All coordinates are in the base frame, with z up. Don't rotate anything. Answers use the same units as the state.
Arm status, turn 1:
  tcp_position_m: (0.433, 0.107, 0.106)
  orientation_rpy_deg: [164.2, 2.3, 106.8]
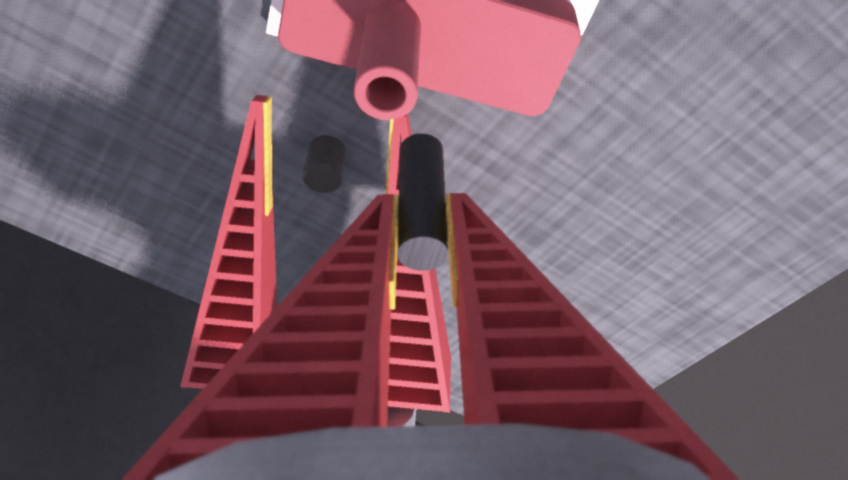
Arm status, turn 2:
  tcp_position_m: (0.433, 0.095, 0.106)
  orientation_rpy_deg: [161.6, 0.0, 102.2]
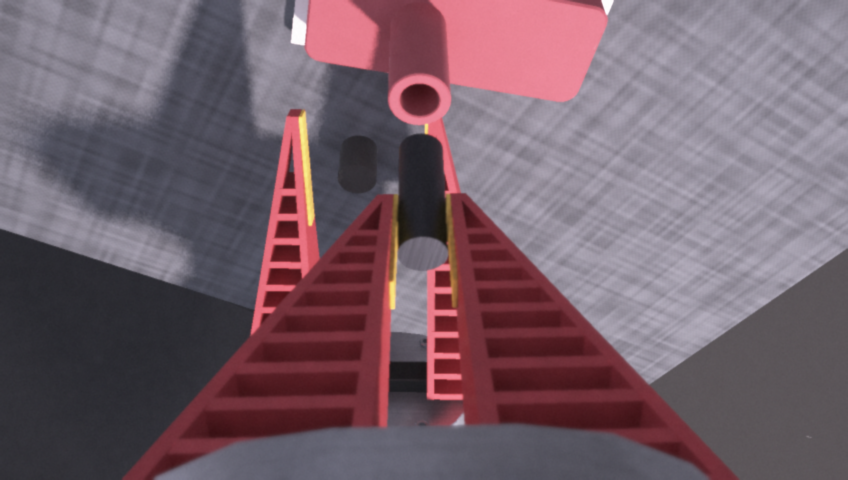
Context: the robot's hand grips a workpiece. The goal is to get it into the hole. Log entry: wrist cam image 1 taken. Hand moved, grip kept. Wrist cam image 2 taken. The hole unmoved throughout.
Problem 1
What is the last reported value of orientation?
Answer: [161.6, 0.0, 102.2]

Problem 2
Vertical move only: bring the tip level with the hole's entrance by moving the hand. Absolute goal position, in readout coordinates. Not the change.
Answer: (0.433, 0.095, 0.076)
